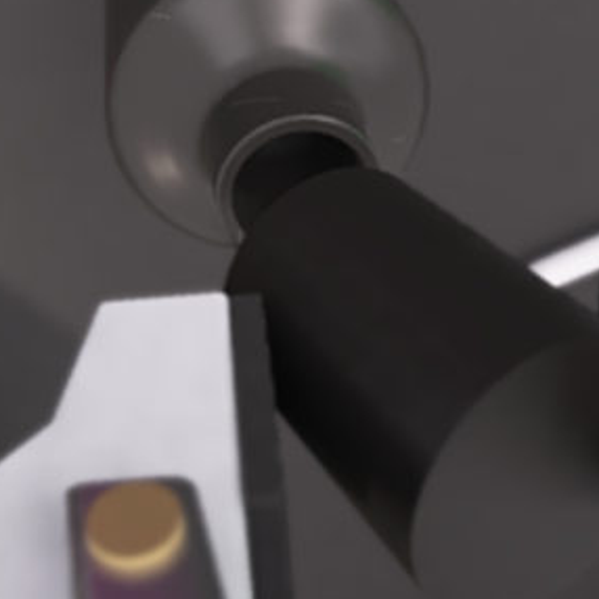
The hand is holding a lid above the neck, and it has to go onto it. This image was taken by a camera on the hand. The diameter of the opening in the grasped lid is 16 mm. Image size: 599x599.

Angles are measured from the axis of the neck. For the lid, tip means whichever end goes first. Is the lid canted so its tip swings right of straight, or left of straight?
Left
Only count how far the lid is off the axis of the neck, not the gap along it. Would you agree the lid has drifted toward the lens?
No
